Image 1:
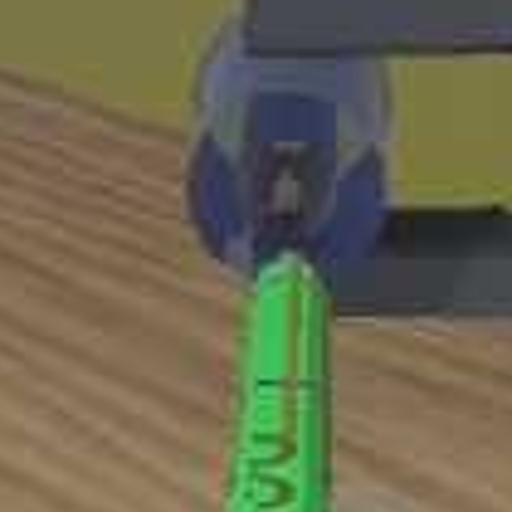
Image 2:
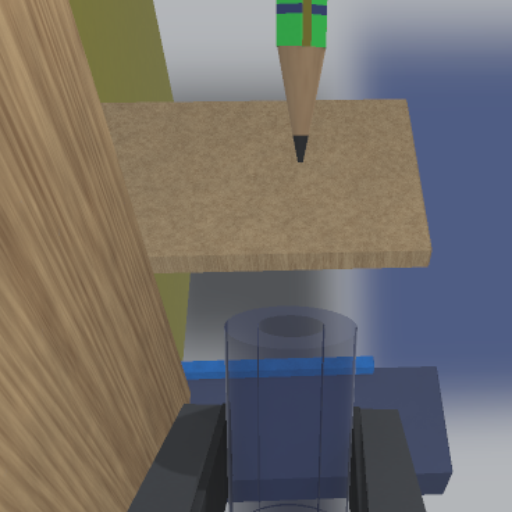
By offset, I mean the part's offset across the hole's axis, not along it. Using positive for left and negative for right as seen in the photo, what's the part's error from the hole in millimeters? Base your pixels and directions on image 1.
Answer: -0.9 mm

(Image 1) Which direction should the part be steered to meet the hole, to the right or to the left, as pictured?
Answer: It should be steered to the left.

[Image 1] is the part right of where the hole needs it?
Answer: yes

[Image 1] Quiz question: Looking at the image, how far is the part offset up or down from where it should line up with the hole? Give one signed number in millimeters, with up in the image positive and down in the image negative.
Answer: +1.1 mm

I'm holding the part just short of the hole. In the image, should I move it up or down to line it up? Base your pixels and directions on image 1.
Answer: down
